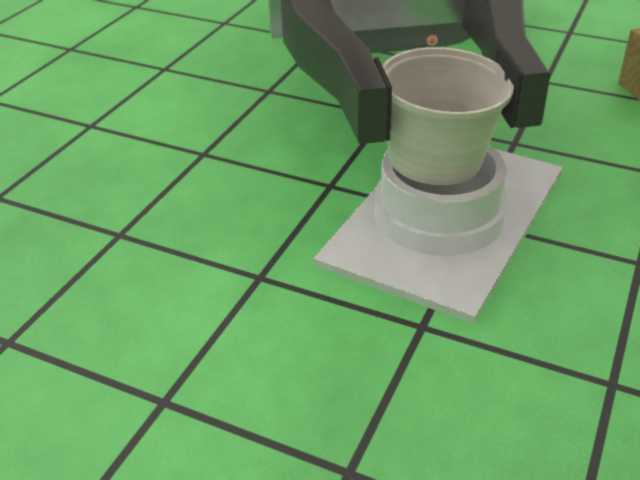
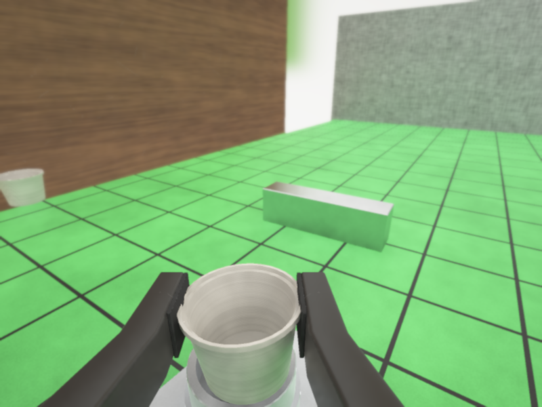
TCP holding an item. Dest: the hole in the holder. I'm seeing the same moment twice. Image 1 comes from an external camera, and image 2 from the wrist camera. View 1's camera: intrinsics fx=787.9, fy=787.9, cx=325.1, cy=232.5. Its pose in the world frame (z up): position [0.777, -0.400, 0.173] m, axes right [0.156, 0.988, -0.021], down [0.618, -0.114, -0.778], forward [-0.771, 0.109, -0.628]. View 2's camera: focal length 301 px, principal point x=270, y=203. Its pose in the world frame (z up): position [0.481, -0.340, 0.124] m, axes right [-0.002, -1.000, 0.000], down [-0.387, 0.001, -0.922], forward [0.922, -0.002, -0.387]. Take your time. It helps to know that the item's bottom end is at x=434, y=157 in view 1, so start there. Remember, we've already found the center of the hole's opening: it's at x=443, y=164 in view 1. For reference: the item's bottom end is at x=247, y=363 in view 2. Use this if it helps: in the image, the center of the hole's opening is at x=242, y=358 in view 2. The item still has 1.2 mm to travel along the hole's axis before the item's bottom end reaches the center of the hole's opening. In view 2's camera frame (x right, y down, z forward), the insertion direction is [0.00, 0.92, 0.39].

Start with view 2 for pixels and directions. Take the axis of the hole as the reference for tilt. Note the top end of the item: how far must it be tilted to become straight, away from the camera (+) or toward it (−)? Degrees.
-2°
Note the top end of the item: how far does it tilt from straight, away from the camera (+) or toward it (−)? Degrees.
2°
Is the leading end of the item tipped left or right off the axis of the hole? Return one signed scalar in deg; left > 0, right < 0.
-3
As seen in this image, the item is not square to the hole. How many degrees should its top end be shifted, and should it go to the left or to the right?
3 degrees, to the right
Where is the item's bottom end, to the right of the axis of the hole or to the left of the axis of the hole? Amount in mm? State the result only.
right, 2.0 mm
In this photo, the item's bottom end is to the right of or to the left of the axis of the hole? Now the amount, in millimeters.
right, 2.0 mm
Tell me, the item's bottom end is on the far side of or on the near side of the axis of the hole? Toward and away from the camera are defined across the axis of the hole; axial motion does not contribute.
near side
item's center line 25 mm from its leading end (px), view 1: x=444, y=92
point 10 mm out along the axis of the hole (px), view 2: x=241, y=338
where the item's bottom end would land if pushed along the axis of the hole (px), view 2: x=247, y=365
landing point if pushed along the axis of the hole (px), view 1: x=434, y=160
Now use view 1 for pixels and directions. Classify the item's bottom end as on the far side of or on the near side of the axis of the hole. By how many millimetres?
far side, 2.2 mm
